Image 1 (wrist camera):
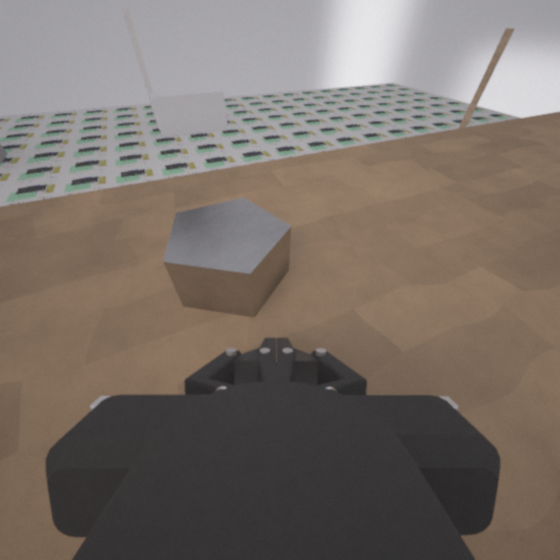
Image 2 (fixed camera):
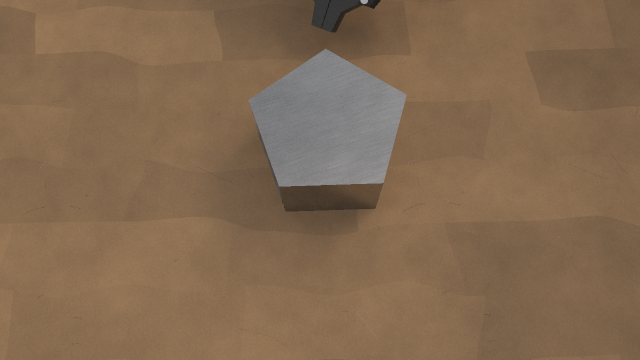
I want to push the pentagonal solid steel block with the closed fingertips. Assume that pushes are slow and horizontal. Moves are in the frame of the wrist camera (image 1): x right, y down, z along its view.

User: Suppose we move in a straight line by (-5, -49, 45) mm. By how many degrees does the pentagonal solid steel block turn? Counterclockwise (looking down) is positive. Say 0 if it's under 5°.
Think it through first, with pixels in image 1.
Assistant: The push goes from (276, 348) to (270, 264).
In image 1, it goes mostly up.
The center of mass is at (230, 255). Projected to the push's height, it's at (231, 261).
The push's line passes right of the center of mass.
Pushing up, right of the center of mass, turns it counterclockwise.
Answer: 19
